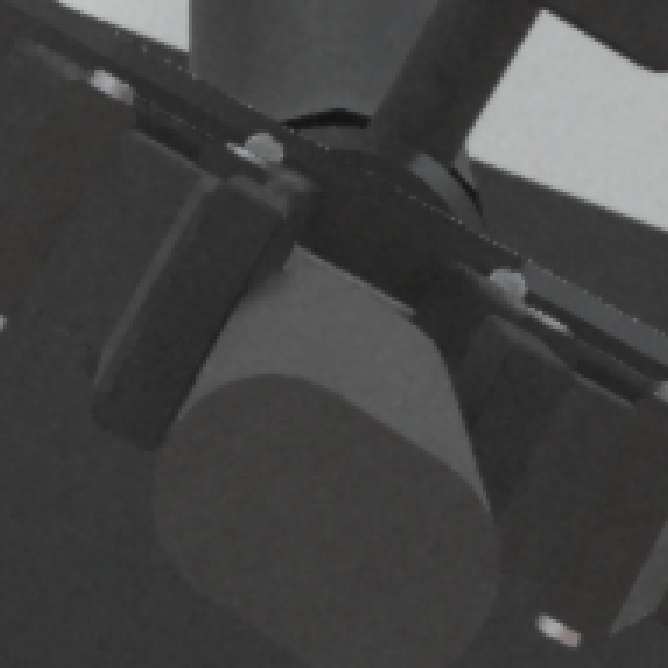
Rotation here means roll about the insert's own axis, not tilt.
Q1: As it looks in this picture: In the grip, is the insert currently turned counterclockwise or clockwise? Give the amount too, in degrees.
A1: clockwise, 4°

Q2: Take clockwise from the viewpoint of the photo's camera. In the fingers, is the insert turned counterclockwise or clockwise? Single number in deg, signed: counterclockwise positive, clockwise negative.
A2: -4

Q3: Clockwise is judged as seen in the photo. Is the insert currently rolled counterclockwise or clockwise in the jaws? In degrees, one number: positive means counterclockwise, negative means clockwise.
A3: -4
